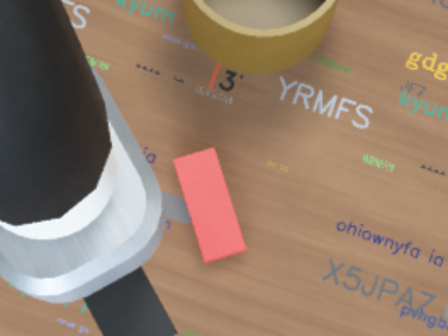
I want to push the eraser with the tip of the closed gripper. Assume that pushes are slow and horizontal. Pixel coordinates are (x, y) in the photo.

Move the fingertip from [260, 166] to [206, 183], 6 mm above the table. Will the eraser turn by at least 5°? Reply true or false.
true
